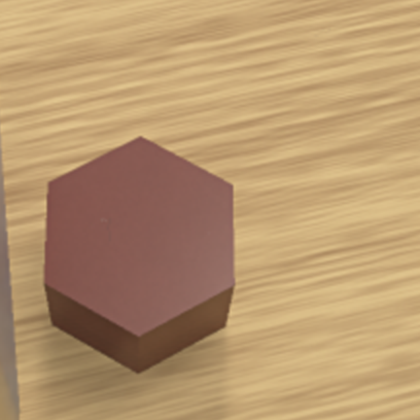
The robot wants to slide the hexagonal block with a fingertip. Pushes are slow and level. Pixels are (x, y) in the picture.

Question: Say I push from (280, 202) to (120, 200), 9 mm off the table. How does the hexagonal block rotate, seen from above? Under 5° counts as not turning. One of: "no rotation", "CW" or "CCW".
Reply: CCW
